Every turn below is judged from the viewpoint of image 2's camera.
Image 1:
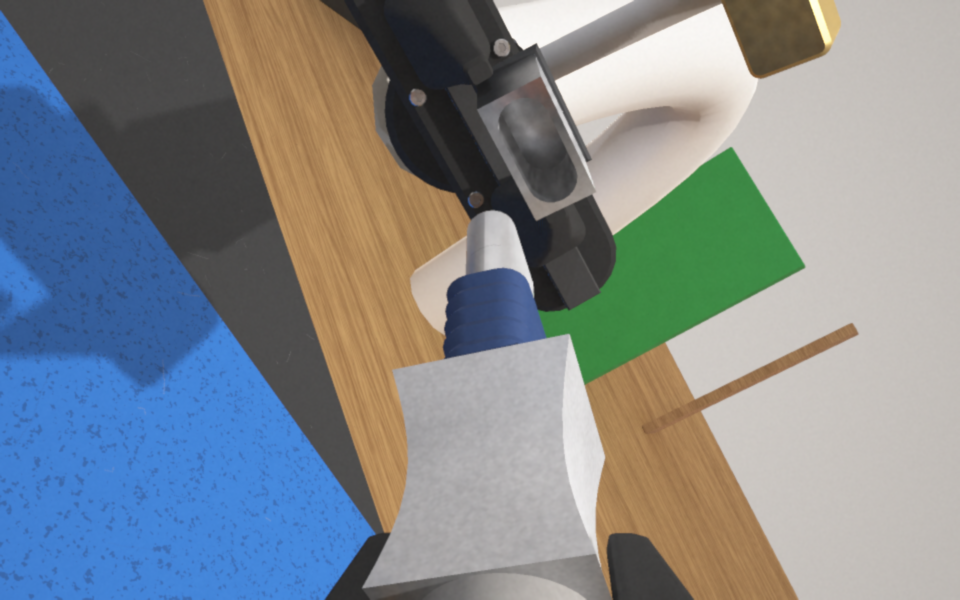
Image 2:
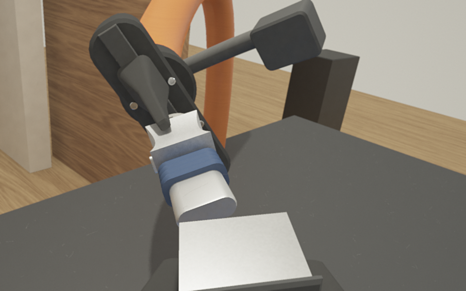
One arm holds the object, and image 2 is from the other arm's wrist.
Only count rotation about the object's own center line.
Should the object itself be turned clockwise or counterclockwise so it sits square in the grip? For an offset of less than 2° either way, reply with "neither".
counterclockwise
